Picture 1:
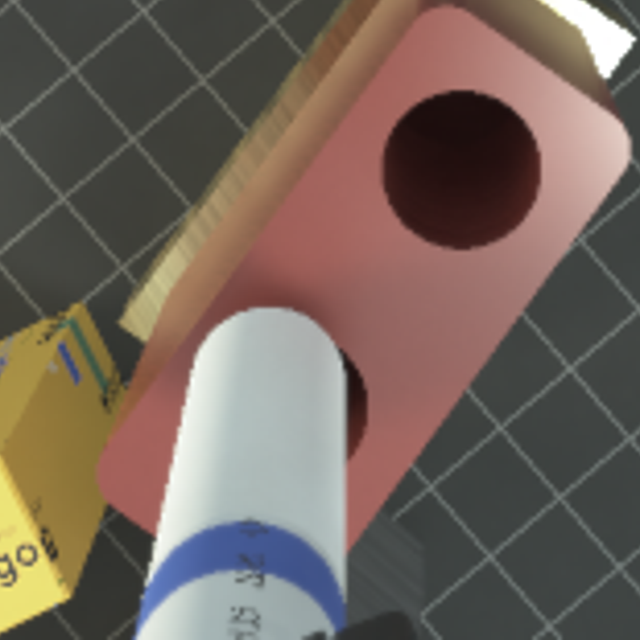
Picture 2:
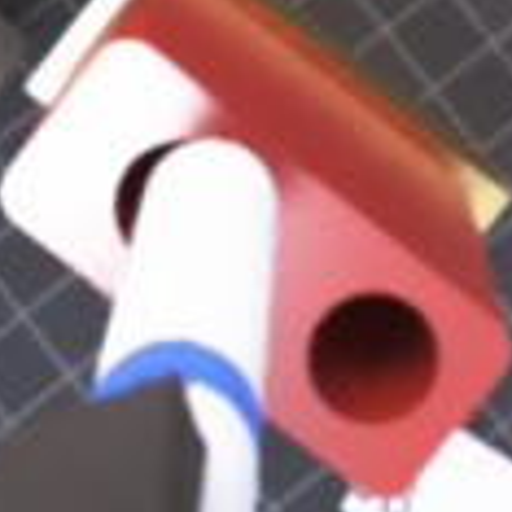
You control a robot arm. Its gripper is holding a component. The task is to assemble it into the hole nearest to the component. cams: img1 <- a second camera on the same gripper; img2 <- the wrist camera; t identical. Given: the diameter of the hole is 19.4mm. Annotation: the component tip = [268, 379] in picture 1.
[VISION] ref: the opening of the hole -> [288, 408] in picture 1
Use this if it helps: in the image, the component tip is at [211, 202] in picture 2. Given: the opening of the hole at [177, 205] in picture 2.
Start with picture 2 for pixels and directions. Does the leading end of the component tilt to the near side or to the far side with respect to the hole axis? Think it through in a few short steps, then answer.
Leading end at [211, 202]
30 mm back along its center line: [192, 313]
If it were straight, that would be at [193, 301]
The difference has a component of 11.8 px to the far side
At about 8.29 px/mm, that's 11.8 / 8.29 = 1.4 mm
Its back end leans asin(1.4 / 30) = 3° that way, so its leading end points to the near side
Final answer: near side
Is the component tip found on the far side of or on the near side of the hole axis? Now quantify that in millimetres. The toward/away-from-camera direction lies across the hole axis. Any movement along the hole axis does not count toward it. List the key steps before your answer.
Picture 2: leading end at [211, 202], hole at [177, 205]
Picture 1: leading end at [268, 379], hole at [288, 408]
Let g be the gap along the axis, d the offset away from picture 2's camera, and s the offset to the right in picture 2
s ≈ 4.6 mm
In picture 2 it looks -1.4 mm out along the axis: 0.38 g + 0.92 d - 0.02 s = -1.4
In picture 1 it looks -2.9 mm across the axis (right is positive): 1.0 d - 0.02 s = -2.9
Solving: g = 3.4 mm, d = -2.8 mm
Final answer: near side, 2.8 mm
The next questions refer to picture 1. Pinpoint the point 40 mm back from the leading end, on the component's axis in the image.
[249, 555]
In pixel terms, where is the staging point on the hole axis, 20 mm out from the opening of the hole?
[273, 488]
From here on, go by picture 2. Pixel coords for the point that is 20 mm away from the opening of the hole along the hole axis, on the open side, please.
[163, 267]
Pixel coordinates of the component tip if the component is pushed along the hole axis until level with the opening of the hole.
[213, 192]
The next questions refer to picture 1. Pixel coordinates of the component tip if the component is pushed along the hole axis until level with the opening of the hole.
[271, 367]
